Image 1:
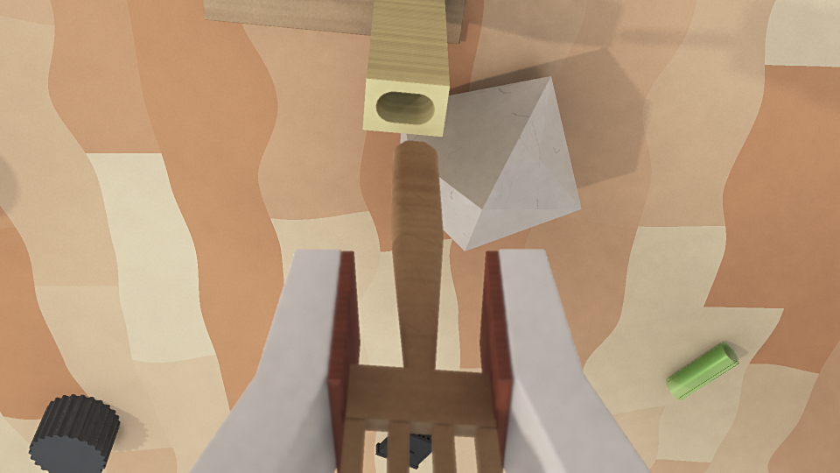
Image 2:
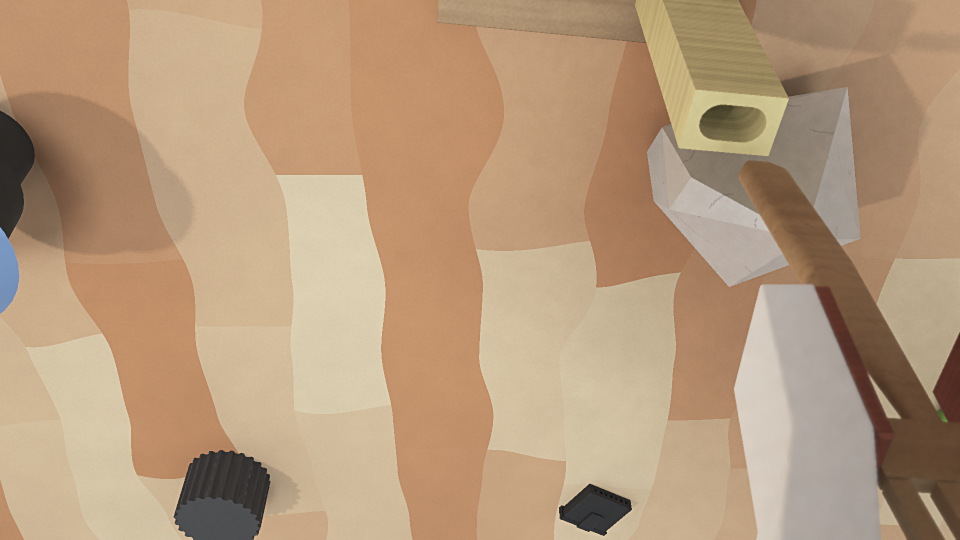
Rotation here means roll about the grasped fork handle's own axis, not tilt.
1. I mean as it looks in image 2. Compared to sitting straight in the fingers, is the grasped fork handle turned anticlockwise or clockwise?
clockwise
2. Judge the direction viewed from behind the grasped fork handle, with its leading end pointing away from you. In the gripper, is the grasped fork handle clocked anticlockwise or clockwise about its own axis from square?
clockwise
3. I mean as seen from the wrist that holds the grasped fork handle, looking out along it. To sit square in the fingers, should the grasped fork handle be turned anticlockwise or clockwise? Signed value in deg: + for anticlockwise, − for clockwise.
6
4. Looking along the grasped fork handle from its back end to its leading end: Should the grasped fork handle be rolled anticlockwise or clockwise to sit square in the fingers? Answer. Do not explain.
anticlockwise
